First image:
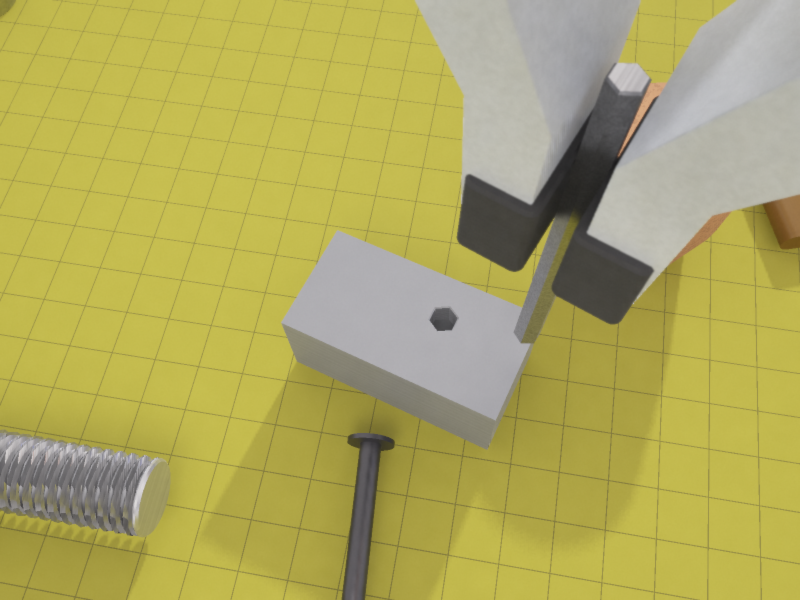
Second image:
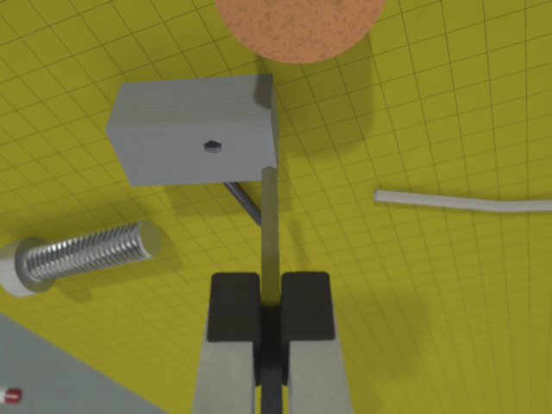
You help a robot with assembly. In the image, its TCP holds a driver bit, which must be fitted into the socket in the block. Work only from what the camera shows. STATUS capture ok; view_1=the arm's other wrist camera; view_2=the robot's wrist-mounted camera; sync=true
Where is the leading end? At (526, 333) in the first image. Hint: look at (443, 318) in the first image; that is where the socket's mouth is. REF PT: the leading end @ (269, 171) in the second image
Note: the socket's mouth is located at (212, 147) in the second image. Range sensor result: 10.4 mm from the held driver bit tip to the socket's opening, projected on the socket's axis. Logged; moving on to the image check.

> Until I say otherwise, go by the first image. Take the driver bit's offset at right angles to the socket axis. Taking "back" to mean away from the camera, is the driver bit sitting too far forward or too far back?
too far forward
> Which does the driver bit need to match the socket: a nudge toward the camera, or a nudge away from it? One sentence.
It needs a nudge away from the camera.
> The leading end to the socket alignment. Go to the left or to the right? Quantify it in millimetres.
left, 16.4 mm
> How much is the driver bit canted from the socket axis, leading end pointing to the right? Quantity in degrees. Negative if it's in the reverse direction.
-2
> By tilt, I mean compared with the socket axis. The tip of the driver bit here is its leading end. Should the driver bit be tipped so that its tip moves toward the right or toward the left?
Its tip should move toward the right.
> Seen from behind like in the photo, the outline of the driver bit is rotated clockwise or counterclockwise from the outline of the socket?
clockwise
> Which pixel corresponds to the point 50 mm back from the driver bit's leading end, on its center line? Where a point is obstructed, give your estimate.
(585, 185)
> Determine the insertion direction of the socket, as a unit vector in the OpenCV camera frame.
[0.02, 0.43, 0.90]
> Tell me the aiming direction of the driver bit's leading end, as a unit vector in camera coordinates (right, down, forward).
[-0.01, 0.42, 0.91]
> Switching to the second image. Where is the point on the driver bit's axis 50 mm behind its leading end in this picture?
(271, 337)
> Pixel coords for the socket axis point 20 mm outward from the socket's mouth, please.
(205, 199)
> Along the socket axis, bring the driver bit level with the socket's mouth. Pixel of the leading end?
(270, 145)
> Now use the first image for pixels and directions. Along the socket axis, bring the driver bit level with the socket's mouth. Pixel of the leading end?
(520, 353)
